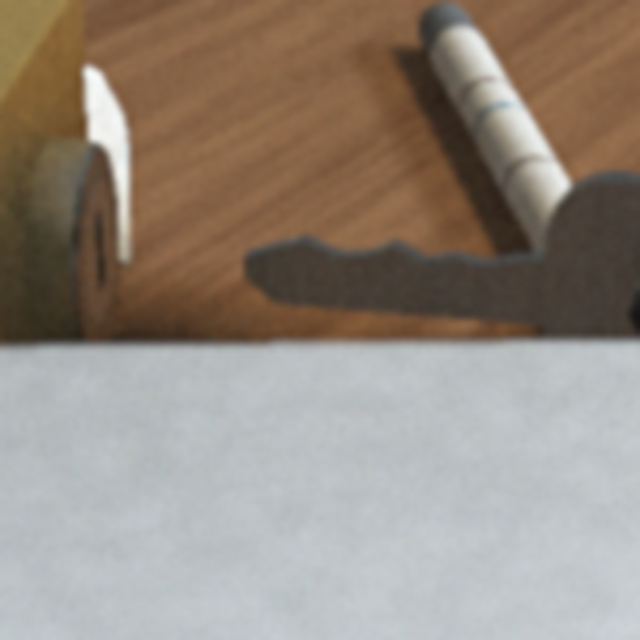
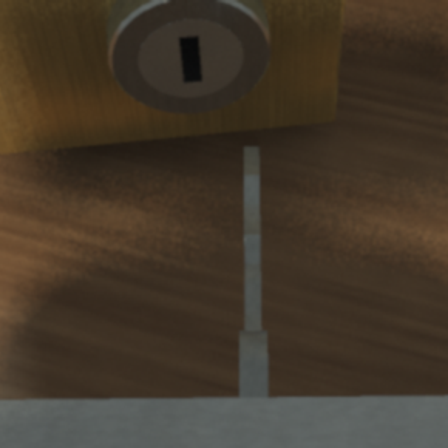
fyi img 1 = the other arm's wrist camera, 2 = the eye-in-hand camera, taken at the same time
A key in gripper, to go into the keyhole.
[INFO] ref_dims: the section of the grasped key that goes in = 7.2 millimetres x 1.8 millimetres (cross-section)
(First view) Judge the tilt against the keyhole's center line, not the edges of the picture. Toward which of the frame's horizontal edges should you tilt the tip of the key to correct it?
Toward the bottom edge
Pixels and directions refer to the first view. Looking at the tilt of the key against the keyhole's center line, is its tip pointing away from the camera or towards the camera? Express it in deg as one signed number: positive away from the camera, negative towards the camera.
5.4
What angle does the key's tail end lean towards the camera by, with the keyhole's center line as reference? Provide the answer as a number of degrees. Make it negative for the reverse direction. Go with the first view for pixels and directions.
5.4
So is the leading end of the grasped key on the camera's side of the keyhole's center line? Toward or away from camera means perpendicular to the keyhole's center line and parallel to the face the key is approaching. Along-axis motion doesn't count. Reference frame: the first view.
No
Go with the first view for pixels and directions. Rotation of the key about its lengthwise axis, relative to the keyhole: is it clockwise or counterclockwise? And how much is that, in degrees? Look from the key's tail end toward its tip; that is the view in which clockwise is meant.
Clockwise, 0.6°
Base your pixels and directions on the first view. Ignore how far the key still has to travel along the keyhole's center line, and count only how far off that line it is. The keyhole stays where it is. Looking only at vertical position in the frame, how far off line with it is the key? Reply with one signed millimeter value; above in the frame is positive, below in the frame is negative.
-0.8 mm
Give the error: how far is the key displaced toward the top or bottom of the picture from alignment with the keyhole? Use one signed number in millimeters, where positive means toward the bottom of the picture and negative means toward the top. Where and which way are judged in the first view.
+0.8 mm
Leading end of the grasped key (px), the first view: (246, 263)
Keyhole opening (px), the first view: (99, 250)
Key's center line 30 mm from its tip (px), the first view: (558, 288)
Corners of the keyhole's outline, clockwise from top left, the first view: (99, 206), (104, 284), (99, 294), (94, 216)
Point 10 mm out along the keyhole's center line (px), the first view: (207, 254)
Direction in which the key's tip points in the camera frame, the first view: [-0.99, -0.08, 0.07]
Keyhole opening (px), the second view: (190, 59)
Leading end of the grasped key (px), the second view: (251, 152)
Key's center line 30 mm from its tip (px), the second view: (253, 369)
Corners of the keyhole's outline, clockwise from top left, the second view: (178, 37), (198, 35), (202, 81), (183, 83)
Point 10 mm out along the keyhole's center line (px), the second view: (198, 122)
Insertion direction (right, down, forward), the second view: [-0.12, -0.91, 0.41]
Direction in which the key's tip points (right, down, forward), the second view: [-0.01, -0.91, 0.41]
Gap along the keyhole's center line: 1.25 cm
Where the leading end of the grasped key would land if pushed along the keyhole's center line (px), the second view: (240, 74)
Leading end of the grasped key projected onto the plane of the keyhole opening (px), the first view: (114, 259)
